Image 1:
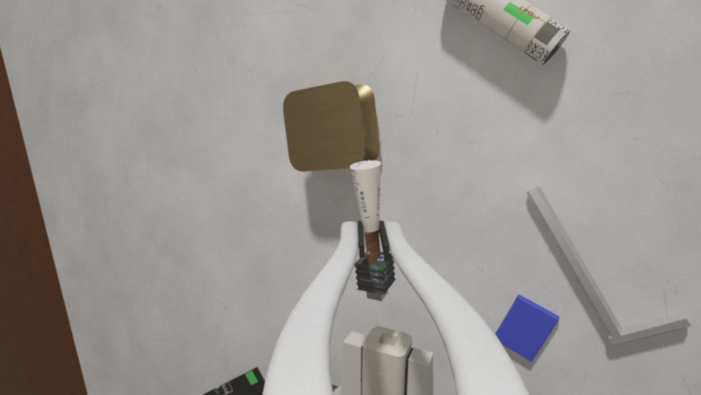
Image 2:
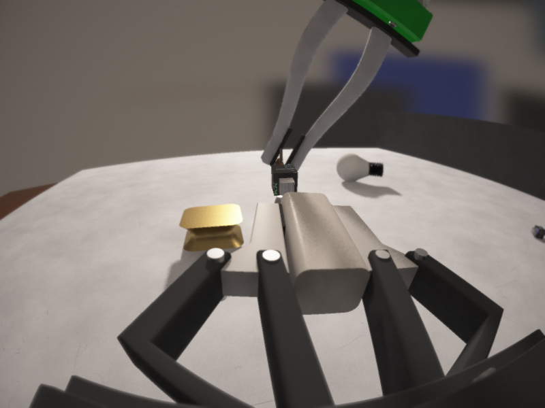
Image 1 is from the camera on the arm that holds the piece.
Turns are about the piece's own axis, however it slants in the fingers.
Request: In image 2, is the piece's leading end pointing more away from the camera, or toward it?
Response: Toward
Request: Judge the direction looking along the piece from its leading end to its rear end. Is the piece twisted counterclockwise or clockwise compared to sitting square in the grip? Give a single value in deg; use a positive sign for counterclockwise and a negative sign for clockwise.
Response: 28
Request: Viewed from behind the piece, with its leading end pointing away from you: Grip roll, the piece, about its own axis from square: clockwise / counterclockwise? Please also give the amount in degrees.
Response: Clockwise, 28°
